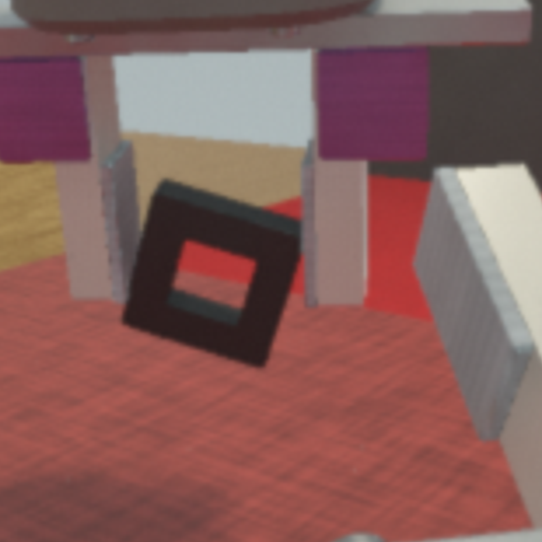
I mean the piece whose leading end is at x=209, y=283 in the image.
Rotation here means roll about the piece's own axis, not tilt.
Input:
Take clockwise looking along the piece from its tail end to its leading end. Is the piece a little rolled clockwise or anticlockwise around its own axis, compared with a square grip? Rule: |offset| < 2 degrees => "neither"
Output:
anticlockwise
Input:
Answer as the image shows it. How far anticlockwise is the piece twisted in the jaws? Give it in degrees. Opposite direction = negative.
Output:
-18
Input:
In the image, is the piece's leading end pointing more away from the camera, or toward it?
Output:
toward
